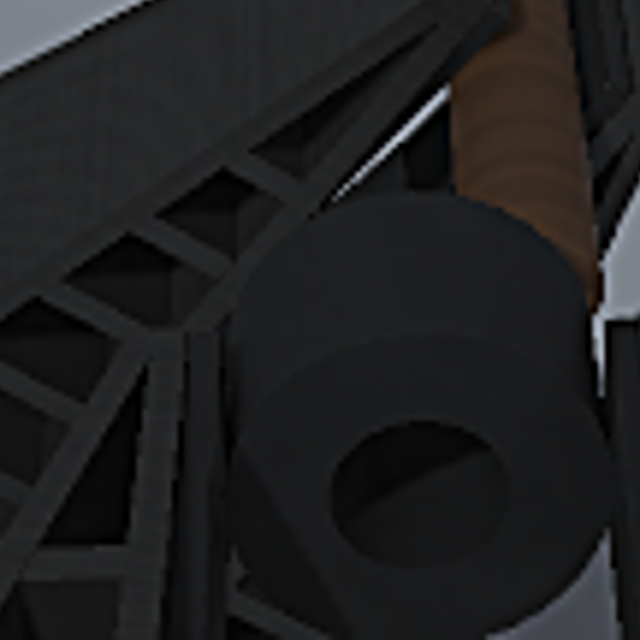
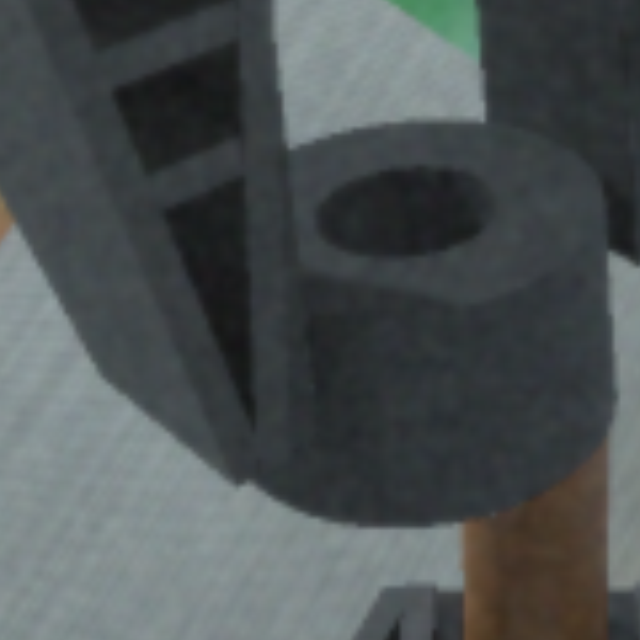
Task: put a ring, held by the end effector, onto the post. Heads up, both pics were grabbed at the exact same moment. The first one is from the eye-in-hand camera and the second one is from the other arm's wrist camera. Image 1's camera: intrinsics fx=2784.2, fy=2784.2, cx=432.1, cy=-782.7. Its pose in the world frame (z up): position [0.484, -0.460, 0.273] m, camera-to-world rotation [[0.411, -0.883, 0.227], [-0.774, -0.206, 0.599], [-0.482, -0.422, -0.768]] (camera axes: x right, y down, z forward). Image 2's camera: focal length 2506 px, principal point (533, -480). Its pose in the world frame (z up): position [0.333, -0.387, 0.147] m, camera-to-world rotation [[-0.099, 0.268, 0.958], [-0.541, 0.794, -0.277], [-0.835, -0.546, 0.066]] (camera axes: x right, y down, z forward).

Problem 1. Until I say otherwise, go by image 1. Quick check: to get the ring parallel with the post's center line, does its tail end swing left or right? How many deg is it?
1° left
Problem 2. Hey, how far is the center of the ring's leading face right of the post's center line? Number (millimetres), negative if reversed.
-6.8
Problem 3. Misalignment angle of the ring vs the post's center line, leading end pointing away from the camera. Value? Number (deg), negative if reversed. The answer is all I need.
7
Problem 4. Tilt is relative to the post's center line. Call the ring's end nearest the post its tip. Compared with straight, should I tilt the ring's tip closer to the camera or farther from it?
Closer to the camera.
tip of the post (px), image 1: (535, 304)
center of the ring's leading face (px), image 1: (410, 340)
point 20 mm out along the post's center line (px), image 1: (569, 630)
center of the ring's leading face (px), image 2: (424, 412)
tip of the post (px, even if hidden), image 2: (535, 401)
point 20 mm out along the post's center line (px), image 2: (535, 57)
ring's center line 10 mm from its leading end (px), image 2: (407, 229)
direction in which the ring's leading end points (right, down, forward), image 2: [0.07, 0.97, 0.22]
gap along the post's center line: 2.5 mm
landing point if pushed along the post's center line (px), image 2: (424, 453)
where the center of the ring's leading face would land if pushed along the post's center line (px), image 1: (408, 304)
